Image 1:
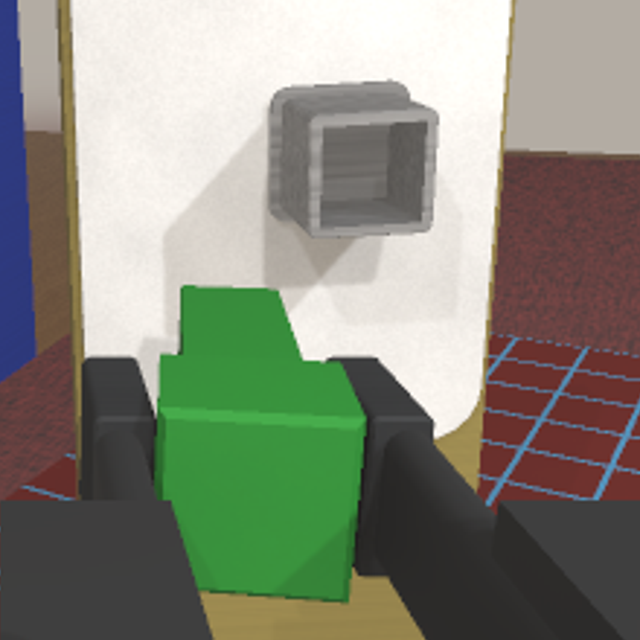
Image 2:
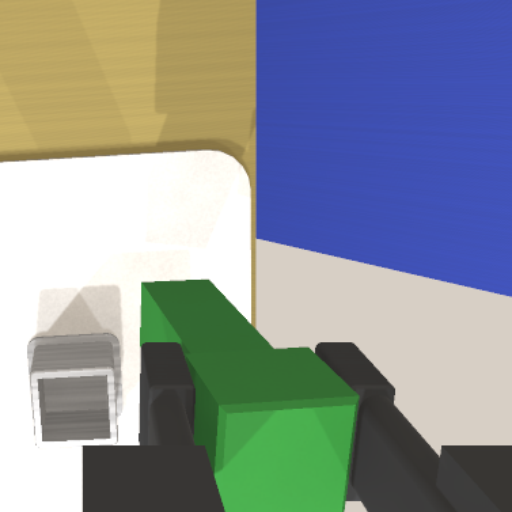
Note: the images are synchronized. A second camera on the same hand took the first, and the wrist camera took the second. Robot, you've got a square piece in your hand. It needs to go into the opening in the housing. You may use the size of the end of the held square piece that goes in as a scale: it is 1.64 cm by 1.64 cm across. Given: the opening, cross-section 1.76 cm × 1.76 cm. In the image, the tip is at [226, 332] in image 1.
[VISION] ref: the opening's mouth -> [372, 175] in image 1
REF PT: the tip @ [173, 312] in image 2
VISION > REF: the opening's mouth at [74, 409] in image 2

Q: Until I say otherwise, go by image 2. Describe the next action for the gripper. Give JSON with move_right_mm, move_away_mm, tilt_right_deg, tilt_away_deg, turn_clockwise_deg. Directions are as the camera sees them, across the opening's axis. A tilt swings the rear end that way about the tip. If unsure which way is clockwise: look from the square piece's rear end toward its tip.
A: {"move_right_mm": -27.3, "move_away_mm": 23.8, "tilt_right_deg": -8, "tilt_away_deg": -4, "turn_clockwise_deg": -3}
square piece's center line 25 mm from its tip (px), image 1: [234, 379]
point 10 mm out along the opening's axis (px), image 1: [392, 188]
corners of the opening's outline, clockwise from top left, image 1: [322, 127], [427, 120], [421, 222], [319, 228]
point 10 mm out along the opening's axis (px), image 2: [73, 426]
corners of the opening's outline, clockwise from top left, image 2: [37, 378], [107, 375], [110, 438], [42, 442]
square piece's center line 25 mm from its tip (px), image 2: [203, 354]
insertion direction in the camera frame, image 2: [0.01, -0.28, 0.96]
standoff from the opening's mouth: 4.0 mm
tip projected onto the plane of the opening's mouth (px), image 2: [172, 308]
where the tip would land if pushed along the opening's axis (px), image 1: [222, 325]

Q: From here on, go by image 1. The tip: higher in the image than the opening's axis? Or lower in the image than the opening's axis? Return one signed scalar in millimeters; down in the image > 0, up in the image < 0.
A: 27.0

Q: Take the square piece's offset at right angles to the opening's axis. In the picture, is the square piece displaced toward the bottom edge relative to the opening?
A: Yes

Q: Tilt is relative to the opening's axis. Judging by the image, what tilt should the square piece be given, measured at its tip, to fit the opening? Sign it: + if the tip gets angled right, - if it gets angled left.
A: -9°

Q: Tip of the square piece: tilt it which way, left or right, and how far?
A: 9° to the left
